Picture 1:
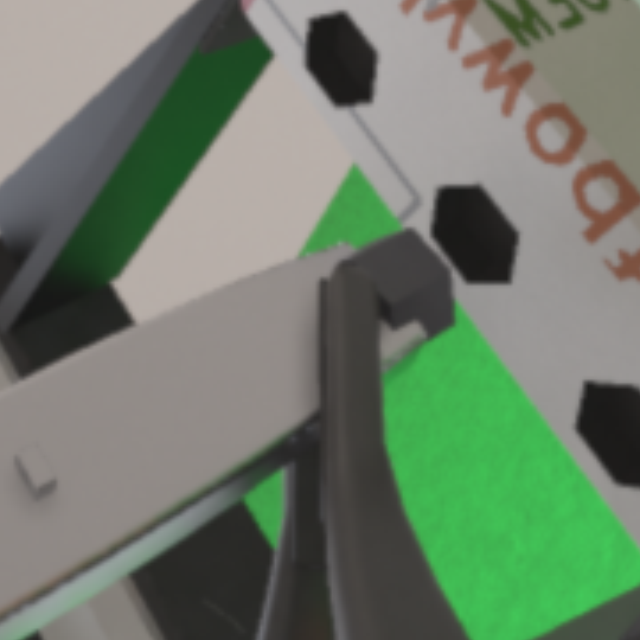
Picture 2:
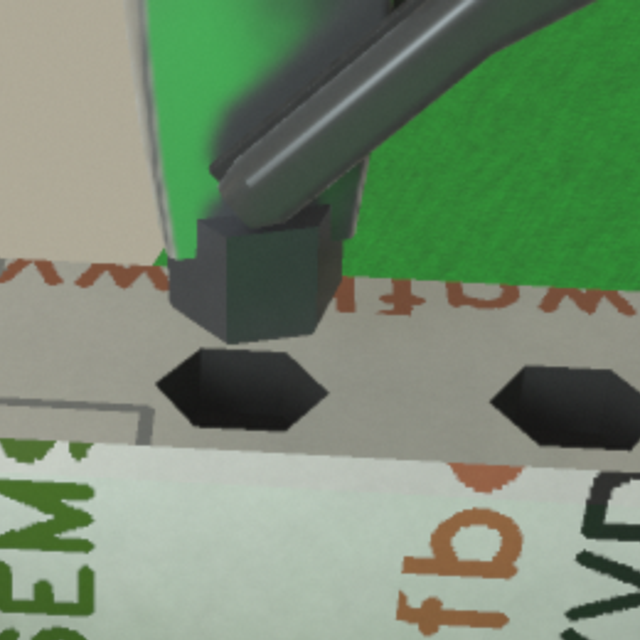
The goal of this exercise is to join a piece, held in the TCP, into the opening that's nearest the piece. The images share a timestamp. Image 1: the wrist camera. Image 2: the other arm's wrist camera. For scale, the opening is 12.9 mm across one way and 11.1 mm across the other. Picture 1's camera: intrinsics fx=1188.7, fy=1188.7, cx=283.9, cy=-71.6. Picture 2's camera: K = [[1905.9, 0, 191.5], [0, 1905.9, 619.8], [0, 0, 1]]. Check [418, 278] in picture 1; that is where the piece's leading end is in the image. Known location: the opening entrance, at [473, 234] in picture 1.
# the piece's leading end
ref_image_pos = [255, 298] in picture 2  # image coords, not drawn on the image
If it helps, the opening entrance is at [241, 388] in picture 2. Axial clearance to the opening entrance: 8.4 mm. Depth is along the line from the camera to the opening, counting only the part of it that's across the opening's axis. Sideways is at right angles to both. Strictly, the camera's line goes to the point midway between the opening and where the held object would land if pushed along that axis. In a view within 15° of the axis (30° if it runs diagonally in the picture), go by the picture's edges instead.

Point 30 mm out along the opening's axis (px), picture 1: [273, 359]
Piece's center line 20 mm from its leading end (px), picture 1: [267, 364]
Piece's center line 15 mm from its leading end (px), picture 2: [256, 102]
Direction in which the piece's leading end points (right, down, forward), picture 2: [0.02, 0.72, 0.69]
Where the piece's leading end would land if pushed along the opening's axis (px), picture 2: [249, 402]
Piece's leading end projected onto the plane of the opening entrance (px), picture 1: [468, 247]

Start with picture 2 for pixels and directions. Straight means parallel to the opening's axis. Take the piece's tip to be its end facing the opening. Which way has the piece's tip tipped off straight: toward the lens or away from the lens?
Away from the lens, by 6°.

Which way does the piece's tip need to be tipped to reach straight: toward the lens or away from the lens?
Toward the lens, by 6°.

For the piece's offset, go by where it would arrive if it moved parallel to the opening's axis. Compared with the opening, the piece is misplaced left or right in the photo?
Right

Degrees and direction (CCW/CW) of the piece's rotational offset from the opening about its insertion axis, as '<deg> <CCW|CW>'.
13 CCW

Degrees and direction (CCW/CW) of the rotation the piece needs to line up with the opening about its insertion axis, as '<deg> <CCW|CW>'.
13 CW

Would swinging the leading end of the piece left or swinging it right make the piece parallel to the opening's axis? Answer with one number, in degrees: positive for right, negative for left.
-3

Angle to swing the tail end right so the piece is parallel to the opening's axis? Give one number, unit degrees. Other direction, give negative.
3

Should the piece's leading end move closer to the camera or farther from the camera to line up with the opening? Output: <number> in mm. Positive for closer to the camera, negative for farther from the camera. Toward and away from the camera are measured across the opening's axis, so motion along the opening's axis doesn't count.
-1.8

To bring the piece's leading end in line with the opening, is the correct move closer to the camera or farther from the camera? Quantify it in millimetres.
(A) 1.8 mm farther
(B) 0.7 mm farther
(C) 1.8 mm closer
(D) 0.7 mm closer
A
